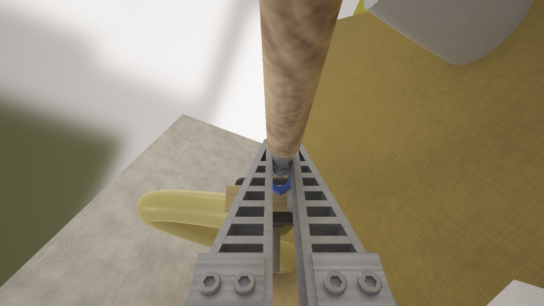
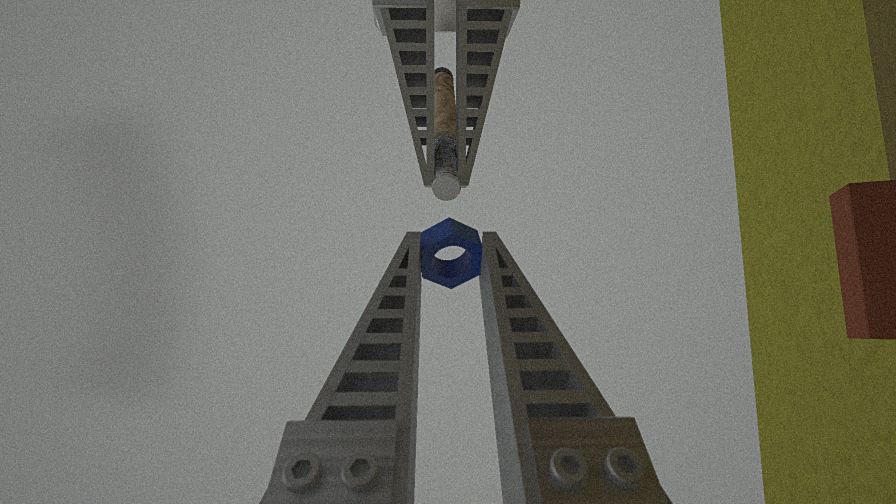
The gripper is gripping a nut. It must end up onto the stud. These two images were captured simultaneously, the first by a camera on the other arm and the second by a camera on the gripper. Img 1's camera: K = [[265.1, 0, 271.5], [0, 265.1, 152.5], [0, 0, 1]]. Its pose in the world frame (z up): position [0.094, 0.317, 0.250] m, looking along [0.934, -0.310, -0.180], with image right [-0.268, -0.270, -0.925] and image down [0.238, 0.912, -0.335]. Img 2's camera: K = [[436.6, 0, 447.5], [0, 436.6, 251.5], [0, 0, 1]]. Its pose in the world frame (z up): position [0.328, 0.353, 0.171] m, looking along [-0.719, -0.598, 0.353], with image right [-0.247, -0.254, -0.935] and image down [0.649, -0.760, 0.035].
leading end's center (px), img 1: (279, 176)
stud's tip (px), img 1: (280, 167)
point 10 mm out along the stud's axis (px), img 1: (280, 173)
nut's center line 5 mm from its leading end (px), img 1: (279, 179)
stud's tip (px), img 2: (446, 188)
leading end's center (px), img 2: (448, 244)
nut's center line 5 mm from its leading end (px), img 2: (450, 255)
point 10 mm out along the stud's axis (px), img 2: (446, 204)
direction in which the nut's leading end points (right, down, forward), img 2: [-0.11, -0.57, 0.81]
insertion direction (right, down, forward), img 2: [-0.02, -0.61, 0.79]
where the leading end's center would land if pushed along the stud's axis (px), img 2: (446, 194)
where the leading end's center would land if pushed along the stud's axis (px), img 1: (280, 163)

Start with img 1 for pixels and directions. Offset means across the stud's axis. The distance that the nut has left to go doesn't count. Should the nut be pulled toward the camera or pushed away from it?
pulled

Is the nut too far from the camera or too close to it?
Too far from the camera, by 2.3 mm.

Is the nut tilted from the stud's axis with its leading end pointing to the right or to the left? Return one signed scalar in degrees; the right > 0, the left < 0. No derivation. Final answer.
-5
